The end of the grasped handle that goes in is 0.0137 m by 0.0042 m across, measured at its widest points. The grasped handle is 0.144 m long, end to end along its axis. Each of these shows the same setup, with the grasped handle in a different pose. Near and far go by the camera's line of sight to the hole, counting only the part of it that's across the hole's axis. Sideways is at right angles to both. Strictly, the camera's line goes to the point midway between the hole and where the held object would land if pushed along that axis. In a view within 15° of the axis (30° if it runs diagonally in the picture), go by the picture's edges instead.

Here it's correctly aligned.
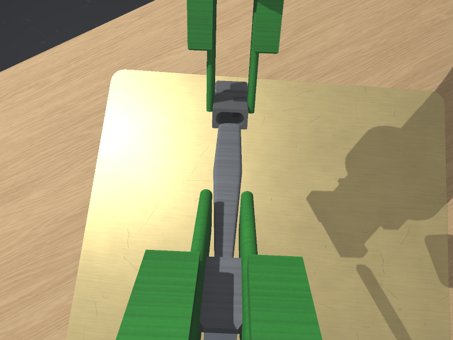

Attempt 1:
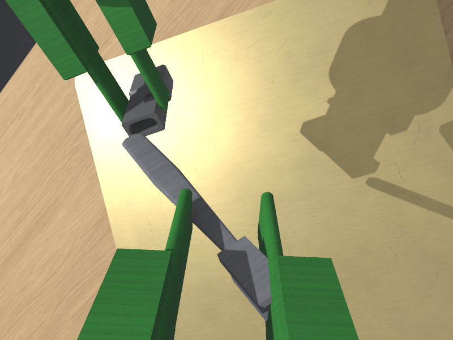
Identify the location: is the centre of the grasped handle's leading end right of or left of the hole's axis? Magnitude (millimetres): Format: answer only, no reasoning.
Left, 5 mm
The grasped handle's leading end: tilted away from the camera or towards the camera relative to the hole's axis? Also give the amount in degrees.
Away, 23°
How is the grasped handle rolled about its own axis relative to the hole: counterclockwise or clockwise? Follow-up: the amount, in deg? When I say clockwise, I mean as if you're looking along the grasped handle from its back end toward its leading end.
Clockwise, 6°
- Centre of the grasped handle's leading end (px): x=131, y=138
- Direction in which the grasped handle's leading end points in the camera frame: [-0.49, -0.38, 0.79]

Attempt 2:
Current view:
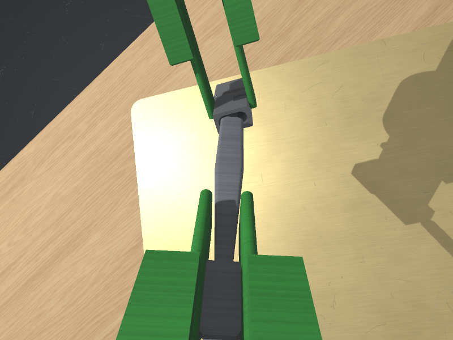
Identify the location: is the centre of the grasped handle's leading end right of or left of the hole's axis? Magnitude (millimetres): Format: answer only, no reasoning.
Left, 1 mm
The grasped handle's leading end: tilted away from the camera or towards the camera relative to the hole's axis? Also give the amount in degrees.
Towards, 2°
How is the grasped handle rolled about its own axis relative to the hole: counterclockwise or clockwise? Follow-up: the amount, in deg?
Clockwise, 18°
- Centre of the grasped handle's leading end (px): x=232, y=118
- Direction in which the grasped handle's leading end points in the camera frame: [0.04, -0.52, 0.85]

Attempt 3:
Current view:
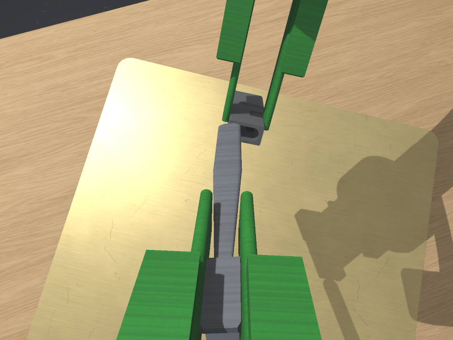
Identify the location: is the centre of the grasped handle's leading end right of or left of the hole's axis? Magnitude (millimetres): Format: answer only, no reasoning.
Left, 10 mm
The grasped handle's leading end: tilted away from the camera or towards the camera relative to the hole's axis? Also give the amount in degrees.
0°
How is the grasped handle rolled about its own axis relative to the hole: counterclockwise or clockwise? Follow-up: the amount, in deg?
Counterclockwise, 16°
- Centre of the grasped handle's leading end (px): x=229, y=125
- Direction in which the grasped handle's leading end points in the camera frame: [0.02, -0.48, 0.88]

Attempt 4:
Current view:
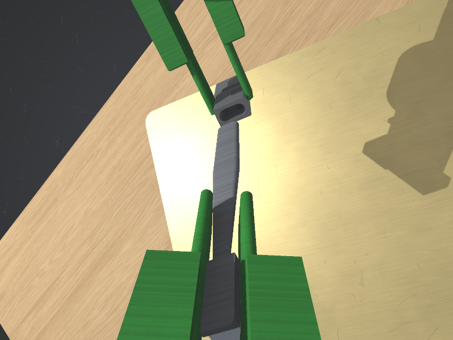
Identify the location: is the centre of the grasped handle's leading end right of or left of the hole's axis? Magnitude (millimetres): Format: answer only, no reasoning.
Left, 2 mm
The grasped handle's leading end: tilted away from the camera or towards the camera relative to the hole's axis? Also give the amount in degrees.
0°
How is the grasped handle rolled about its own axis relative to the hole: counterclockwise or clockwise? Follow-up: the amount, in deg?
0°
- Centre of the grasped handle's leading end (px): x=228, y=125
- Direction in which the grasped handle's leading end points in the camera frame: [0.02, -0.48, 0.88]

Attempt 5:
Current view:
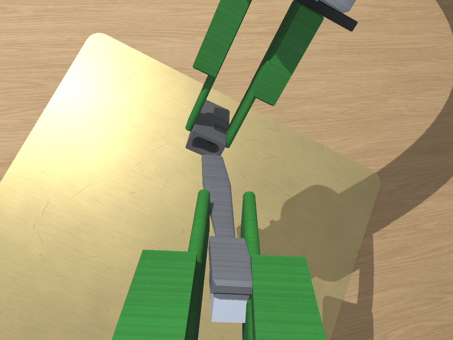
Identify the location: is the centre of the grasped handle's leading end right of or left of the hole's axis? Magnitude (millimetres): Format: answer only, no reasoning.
Right, 5 mm
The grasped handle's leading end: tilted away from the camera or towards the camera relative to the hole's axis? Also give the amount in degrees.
Away, 14°
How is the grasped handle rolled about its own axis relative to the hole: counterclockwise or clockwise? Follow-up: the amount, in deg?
Counterclockwise, 19°
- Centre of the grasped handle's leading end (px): x=212, y=157
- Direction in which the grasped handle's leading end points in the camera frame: [-0.08, -0.26, 0.96]

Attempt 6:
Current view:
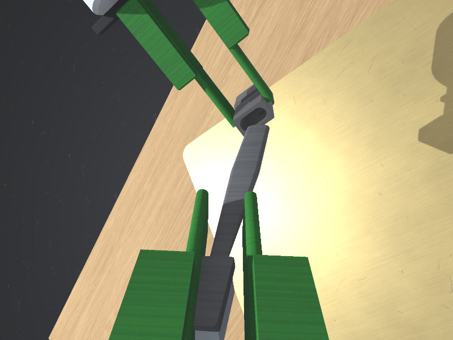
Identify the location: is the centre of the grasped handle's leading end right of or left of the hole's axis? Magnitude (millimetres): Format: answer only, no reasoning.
Right, 4 mm
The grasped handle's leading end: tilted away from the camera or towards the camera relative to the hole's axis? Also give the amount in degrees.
Towards, 4°
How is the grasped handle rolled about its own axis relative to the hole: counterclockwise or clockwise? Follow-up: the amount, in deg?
Clockwise, 31°
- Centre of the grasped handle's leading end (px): x=259, y=126
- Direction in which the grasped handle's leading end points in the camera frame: [0.19, -0.47, 0.86]

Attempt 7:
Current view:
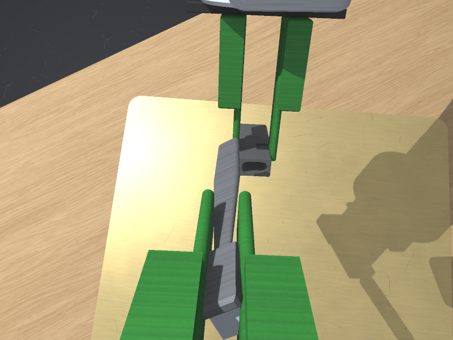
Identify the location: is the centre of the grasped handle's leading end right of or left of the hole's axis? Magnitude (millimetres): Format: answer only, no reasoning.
Left, 17 mm
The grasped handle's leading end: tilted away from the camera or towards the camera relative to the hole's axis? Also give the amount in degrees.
Away, 7°
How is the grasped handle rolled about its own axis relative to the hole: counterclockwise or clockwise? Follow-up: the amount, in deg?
Counterclockwise, 29°
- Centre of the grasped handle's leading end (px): x=228, y=142
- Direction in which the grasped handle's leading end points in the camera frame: [0.02, -0.36, 0.93]
